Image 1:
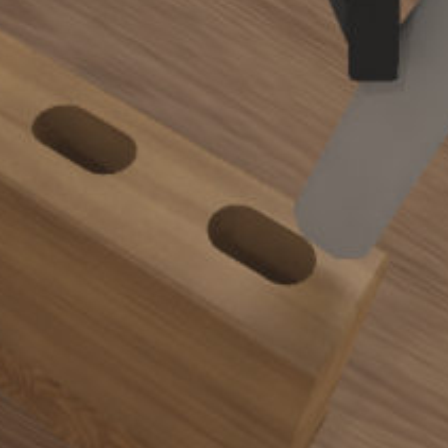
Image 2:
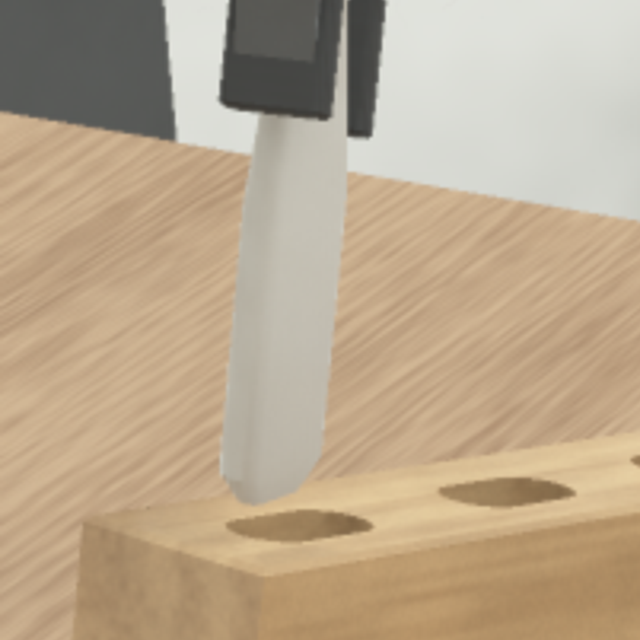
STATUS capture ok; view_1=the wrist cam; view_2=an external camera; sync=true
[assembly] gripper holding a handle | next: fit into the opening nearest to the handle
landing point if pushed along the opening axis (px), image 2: [263, 540]
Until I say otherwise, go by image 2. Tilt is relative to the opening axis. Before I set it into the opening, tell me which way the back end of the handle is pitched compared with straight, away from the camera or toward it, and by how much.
Toward the camera by 10°
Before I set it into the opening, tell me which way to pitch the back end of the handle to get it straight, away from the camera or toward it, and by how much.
Away from the camera by 10°
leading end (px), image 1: [323, 241]
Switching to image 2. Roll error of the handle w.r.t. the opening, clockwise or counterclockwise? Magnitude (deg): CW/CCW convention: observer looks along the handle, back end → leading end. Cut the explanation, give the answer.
counterclockwise, 1 degree
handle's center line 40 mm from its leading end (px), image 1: [419, 82]
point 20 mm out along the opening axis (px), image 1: [279, 171]
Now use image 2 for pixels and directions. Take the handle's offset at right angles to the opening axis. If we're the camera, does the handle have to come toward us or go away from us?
away from us
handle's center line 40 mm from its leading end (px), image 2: [297, 172]
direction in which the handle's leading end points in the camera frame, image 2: [-0.18, 0.88, 0.43]
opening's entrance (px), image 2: [300, 525]
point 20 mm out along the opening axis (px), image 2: [316, 362]
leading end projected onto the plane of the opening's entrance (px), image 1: [317, 260]
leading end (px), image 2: [267, 494]
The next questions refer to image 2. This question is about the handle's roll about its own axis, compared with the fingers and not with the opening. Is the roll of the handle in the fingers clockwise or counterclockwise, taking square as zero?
clockwise
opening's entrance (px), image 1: [261, 243]
